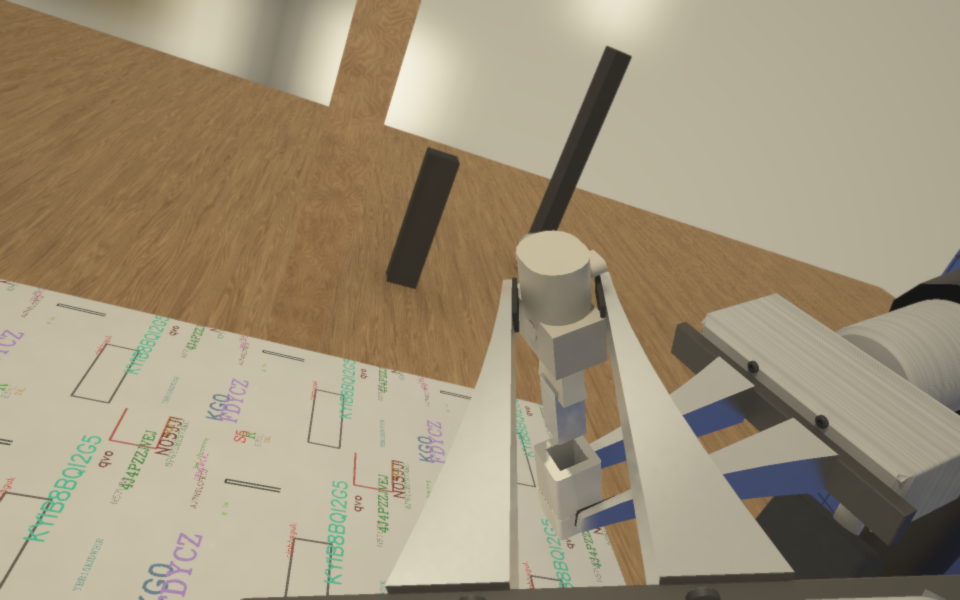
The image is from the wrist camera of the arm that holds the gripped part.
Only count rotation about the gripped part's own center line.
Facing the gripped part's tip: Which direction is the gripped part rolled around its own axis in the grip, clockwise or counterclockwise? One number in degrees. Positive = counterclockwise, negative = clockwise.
-24.6

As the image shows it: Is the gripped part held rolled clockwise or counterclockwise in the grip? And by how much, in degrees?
24.6 degrees counterclockwise

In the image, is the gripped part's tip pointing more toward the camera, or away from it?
away
